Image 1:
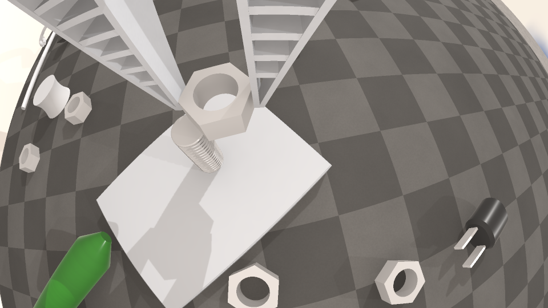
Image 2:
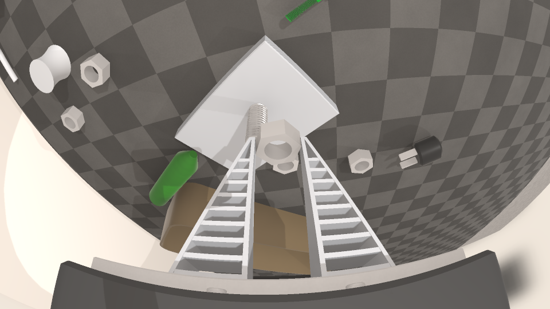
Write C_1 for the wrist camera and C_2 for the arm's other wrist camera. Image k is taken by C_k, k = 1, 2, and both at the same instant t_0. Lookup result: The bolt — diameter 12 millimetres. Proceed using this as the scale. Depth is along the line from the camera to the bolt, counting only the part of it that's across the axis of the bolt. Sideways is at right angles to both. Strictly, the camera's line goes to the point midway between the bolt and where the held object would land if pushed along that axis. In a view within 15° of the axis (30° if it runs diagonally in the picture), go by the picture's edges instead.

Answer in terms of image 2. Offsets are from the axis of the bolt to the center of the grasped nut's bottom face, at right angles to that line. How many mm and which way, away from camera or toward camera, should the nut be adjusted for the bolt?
6.6 mm away from the camera.
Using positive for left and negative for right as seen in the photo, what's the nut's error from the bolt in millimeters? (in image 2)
-10.7 mm
